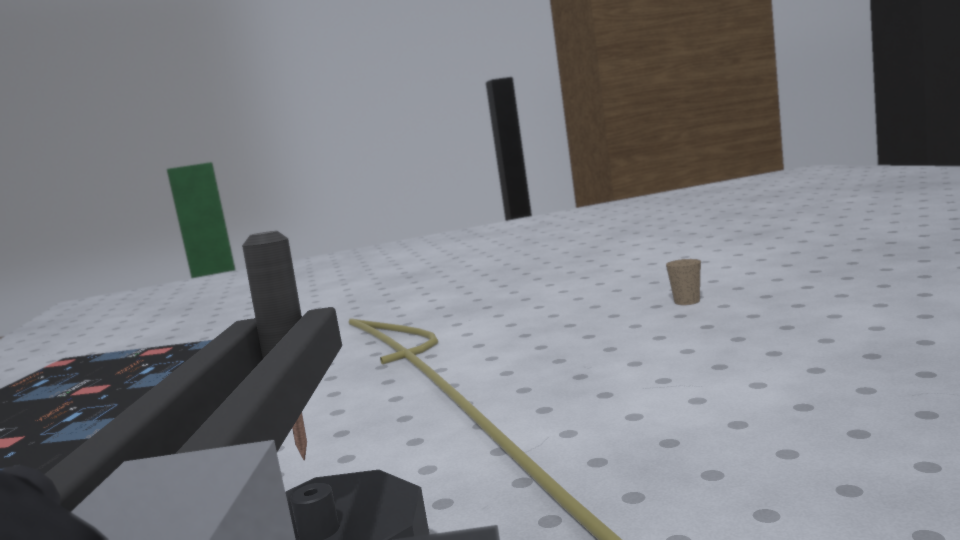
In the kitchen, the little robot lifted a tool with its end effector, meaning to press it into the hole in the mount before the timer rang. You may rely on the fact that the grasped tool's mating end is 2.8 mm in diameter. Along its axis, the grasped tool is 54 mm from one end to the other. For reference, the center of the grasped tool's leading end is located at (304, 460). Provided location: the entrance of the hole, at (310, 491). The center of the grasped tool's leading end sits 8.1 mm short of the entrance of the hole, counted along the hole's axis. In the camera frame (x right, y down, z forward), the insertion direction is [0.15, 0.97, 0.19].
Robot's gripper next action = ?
It's lined up and straight, so push it straight in.
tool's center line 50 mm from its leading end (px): (266, 249)
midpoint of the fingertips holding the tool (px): (289, 333)
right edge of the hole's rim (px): (317, 490)
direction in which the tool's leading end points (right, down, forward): [0.13, 0.98, 0.16]
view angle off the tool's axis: 69°
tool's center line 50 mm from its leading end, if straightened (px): (260, 251)
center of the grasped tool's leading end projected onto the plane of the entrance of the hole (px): (310, 491)
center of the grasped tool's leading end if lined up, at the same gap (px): (304, 460)
